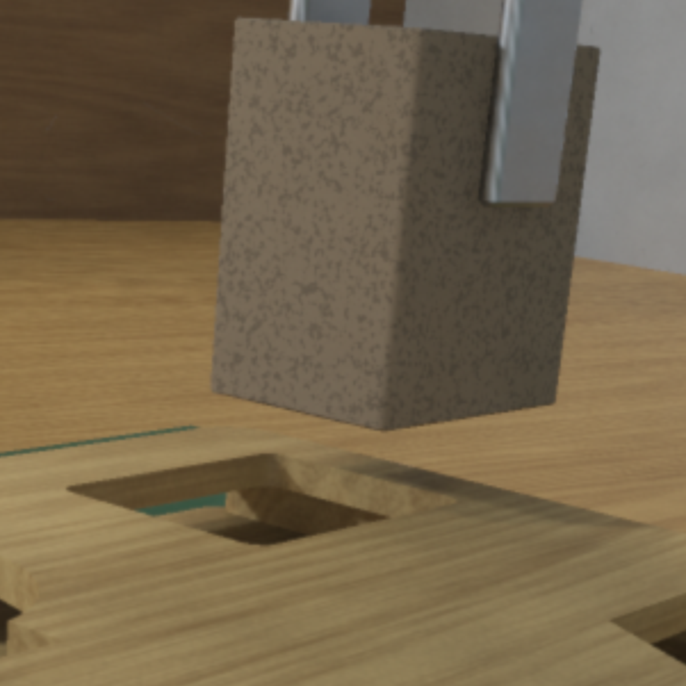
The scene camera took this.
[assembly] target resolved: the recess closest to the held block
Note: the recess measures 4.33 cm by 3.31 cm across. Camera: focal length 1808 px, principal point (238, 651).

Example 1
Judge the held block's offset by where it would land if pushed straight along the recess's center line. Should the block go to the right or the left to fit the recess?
It should go to the left.
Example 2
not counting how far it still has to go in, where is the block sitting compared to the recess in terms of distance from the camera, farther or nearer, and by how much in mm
farther, 18.3 mm
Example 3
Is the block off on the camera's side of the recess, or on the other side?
the other side
